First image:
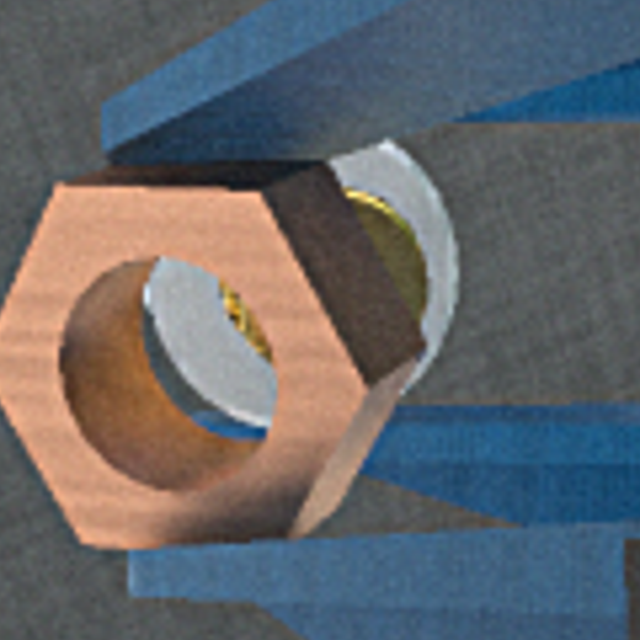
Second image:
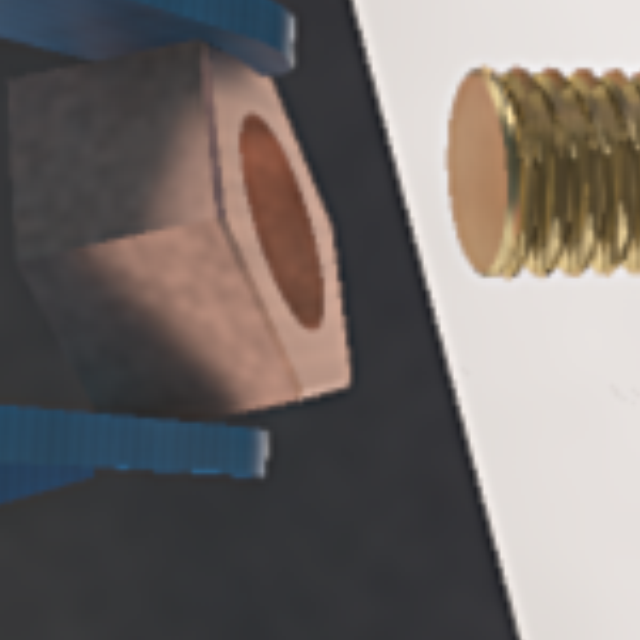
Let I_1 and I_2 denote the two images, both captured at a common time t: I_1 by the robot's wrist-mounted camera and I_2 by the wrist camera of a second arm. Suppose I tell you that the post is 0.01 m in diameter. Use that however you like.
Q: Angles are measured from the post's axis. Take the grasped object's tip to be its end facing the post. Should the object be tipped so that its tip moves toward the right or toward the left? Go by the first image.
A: Its tip should move toward the left.
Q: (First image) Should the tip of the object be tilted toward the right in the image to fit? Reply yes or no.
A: no
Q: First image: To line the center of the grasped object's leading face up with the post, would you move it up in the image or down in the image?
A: up
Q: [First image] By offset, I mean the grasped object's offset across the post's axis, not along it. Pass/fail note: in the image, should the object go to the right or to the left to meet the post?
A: To the right
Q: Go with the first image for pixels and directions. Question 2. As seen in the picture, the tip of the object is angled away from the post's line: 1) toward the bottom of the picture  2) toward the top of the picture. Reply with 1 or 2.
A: 2
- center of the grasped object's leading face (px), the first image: [241, 333]
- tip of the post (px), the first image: [334, 288]
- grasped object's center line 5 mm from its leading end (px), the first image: [198, 358]
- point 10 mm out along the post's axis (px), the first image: [356, 297]
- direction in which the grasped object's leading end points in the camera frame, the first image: [0.38, -0.39, 0.84]
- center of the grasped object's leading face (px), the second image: [284, 223]
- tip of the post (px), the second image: [475, 174]
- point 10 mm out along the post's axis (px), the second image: [247, 175]
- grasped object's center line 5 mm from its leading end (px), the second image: [176, 247]
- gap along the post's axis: 7.6 mm
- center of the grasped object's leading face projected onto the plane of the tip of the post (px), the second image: [447, 220]
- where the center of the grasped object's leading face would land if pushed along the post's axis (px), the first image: [232, 324]
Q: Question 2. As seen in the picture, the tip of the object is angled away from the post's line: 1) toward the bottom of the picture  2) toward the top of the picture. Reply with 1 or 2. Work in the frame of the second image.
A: 2
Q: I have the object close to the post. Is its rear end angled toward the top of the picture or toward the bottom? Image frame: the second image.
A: Bottom
